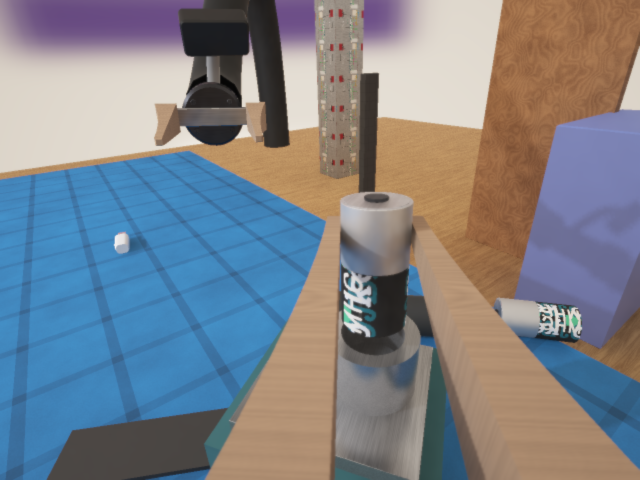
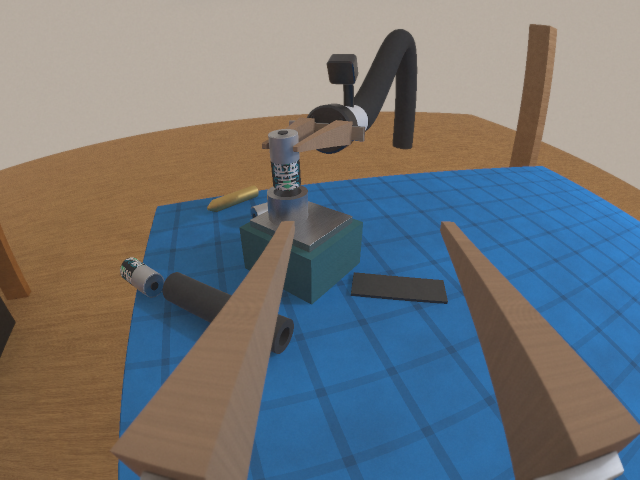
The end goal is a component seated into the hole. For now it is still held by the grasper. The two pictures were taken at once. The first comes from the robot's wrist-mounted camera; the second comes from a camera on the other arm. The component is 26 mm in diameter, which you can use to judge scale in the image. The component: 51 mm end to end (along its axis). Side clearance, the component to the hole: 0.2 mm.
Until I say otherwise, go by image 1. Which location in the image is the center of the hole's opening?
[372, 332]

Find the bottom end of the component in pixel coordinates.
[373, 318]

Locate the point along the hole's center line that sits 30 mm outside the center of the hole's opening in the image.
[375, 270]

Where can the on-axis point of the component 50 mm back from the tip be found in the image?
[376, 199]

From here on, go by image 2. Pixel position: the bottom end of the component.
[287, 184]

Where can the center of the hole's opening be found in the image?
[287, 191]

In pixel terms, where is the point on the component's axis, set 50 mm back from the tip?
[282, 133]

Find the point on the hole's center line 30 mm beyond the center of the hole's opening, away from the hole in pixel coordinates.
[286, 161]

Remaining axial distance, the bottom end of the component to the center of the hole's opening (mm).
7.1 mm

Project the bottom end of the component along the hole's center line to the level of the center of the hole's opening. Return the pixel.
[287, 191]

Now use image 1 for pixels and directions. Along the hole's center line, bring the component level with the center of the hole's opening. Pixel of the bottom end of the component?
[372, 332]

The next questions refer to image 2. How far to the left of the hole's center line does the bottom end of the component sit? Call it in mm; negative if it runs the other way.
0.0

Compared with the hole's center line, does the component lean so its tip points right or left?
right

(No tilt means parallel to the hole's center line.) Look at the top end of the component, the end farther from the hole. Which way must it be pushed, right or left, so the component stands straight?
Right

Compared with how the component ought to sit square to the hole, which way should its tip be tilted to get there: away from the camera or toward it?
Toward it

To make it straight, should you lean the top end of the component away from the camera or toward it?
away
